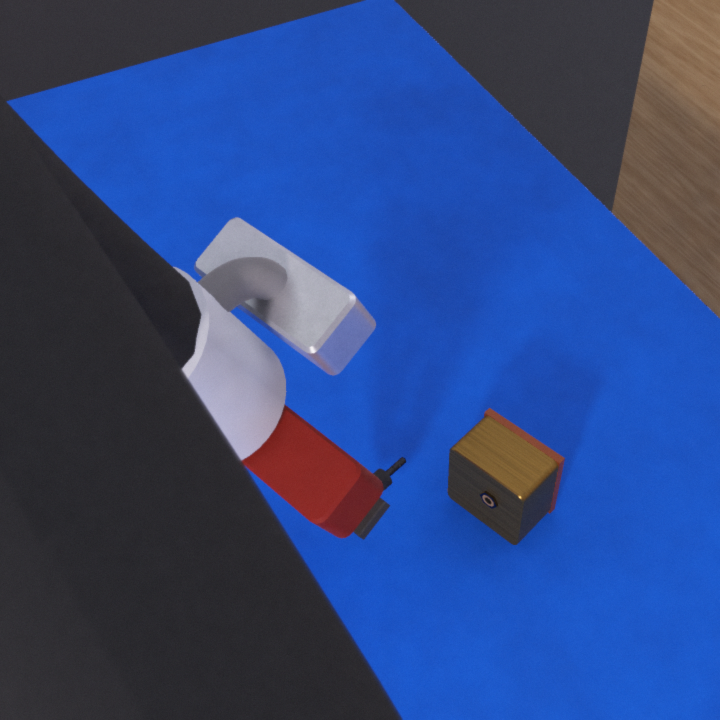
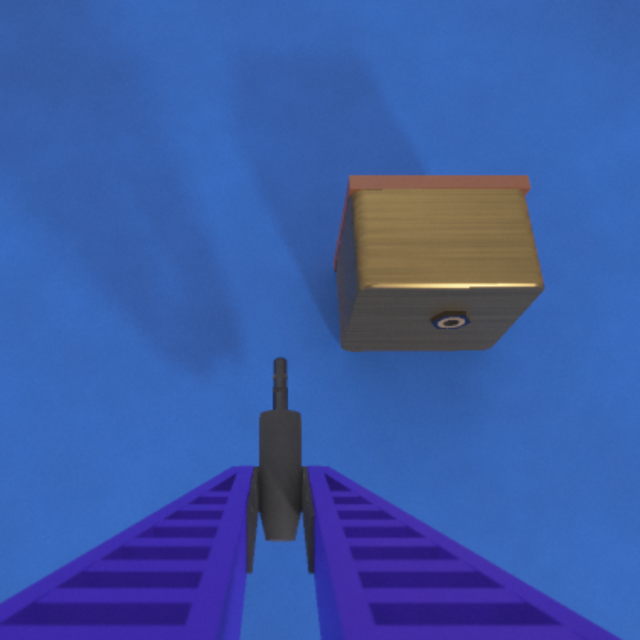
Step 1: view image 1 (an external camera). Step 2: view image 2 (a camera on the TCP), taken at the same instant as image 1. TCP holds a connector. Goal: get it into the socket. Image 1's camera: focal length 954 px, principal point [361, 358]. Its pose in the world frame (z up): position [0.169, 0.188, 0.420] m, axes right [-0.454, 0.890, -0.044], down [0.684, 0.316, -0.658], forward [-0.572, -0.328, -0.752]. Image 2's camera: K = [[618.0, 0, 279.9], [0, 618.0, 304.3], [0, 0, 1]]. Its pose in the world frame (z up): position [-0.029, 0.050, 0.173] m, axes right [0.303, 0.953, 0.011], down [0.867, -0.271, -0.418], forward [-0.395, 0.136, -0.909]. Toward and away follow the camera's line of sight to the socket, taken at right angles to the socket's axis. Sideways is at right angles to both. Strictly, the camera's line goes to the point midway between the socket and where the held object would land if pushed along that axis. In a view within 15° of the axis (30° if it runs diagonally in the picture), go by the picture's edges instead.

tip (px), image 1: [404, 459]
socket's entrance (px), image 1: [488, 500]
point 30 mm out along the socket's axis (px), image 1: [447, 540]
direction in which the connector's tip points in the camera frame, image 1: [0.70, -0.56, 0.45]
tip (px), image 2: [280, 359]
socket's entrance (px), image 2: [451, 322]
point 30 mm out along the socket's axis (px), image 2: [467, 437]
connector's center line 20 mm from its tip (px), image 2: [280, 440]
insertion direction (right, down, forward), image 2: [-0.01, -0.91, 0.42]
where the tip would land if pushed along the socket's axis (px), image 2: [279, 318]
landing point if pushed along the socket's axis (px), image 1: [418, 446]
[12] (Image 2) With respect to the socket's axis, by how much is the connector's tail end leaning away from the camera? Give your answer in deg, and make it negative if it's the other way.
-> 0
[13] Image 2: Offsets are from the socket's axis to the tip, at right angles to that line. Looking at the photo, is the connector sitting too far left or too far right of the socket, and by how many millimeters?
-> Too far left, 43.4 mm
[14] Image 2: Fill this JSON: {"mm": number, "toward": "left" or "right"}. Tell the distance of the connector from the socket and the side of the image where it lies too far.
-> {"mm": 43.4, "toward": "left"}
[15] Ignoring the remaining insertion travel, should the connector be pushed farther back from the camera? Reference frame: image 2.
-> Yes.
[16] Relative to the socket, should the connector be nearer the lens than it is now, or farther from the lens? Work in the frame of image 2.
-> Farther
